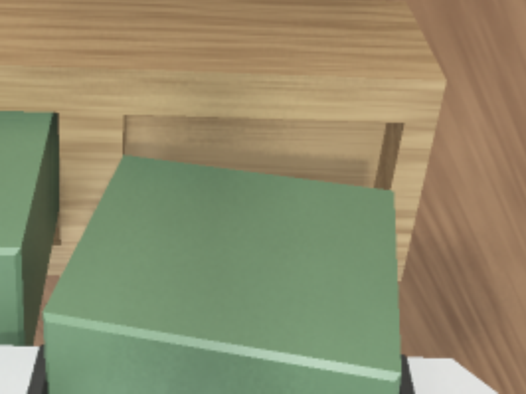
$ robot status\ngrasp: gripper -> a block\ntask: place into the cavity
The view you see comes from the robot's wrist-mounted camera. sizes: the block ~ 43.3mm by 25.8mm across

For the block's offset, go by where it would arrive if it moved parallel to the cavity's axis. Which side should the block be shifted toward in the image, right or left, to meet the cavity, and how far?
Right, 1.8 mm
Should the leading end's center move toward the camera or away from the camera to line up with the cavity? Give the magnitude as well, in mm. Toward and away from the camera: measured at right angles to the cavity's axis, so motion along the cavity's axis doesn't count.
toward, 4.7 mm
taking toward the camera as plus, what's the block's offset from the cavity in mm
-4.7 mm
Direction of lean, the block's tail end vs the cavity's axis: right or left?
left
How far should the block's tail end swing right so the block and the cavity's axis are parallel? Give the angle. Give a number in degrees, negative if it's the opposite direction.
+12
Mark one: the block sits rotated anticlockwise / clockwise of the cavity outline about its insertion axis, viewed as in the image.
anticlockwise
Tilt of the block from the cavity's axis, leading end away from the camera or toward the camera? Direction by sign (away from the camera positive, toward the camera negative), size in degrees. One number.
+8
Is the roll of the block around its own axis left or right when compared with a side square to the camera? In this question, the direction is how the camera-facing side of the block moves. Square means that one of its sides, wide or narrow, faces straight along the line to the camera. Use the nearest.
left
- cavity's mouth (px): (257, 186)
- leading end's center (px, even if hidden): (252, 236)
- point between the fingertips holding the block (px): (222, 371)
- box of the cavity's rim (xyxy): [119, 114, 404, 251]
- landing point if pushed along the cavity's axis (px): (249, 208)
